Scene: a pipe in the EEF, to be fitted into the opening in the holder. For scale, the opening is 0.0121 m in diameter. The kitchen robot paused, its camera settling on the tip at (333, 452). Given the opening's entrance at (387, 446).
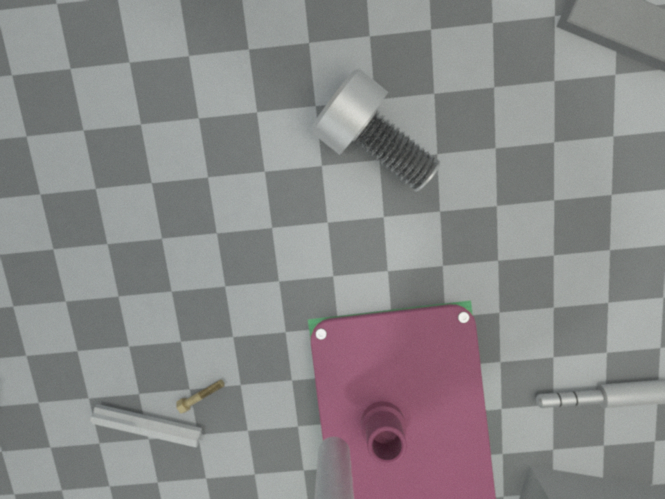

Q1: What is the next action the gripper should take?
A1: Move the pipe 20.3 mm right and 10.1 mm away from the camera. Then guide it straight in.
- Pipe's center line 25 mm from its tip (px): (334, 487)
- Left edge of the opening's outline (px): (372, 447)
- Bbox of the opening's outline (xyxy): [372, 431, 402, 461]
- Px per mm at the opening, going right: 2.5
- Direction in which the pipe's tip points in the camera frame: [0.00, 0.00, 1.00]
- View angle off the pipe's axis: 23°
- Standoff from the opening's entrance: 24.6 mm
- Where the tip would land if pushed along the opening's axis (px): (335, 424)
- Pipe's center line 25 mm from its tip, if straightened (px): (331, 490)
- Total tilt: 3°
